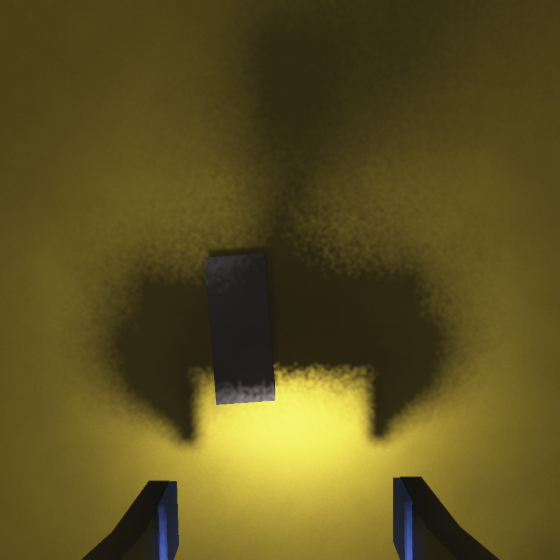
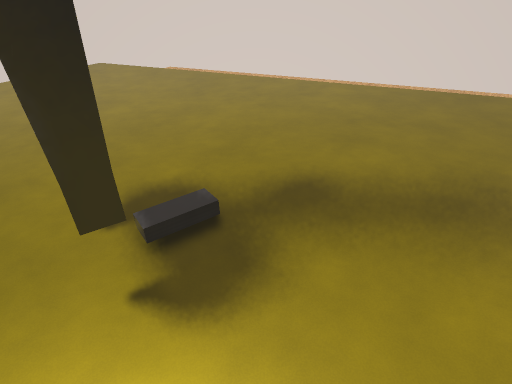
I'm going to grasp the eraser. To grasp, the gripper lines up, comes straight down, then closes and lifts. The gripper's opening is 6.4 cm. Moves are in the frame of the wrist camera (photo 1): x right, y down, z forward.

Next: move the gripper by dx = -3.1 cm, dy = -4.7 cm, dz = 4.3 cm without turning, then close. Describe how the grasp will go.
It's held firmly, and lifts cleanly.

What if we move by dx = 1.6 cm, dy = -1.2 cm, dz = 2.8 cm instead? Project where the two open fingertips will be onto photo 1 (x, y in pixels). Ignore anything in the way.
(238, 442) and (418, 440)

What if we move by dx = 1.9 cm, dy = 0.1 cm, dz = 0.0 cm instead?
(242, 516) and (457, 513)
